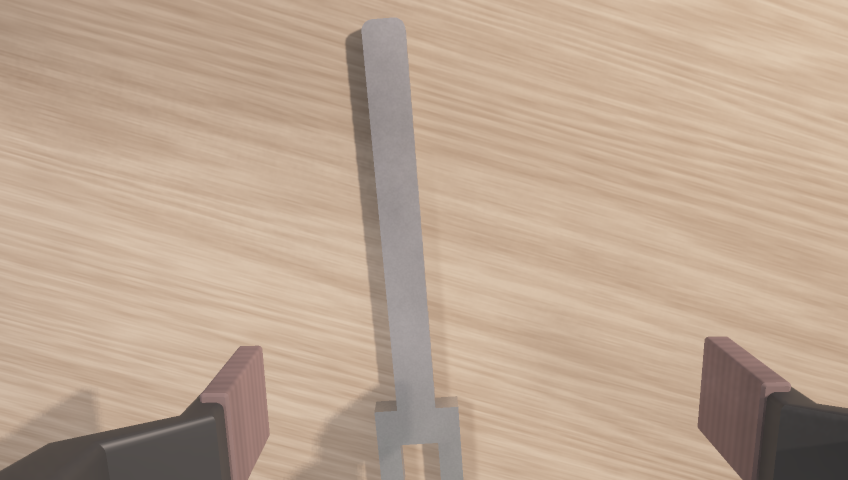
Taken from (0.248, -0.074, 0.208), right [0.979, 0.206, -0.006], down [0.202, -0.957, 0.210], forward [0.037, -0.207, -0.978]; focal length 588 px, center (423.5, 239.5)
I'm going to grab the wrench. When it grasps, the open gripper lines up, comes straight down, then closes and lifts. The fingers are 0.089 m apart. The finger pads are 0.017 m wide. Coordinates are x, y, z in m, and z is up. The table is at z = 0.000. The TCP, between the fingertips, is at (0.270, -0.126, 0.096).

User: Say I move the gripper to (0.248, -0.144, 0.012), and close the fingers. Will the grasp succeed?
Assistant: No

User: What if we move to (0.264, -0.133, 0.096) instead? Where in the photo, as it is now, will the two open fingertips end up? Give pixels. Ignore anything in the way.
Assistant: (233, 419) and (661, 411)
